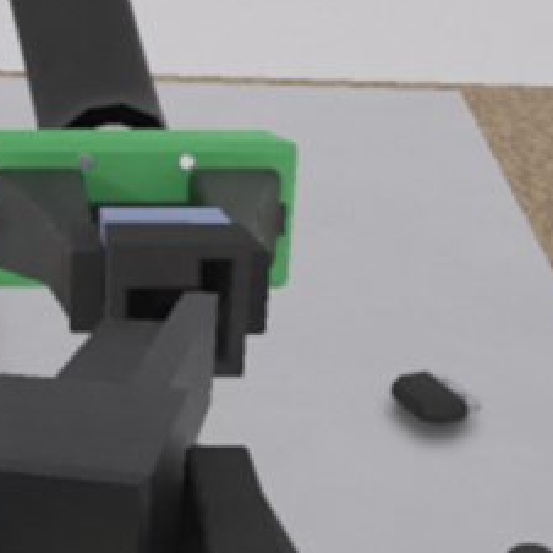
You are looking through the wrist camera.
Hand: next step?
Tilt the gripped piece's back end 15 degrees right, pivoting on its leading end. Move the gripped piece 7 mm right. Then slide it straight in.
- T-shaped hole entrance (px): (178, 312)
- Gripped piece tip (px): (158, 344)
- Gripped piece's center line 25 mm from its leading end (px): (135, 381)
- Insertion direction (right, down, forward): [0.03, -0.31, 0.95]
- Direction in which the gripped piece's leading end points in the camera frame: [0.28, -0.31, 0.91]
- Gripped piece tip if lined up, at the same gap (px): (193, 343)
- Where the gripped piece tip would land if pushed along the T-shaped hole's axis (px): (147, 313)
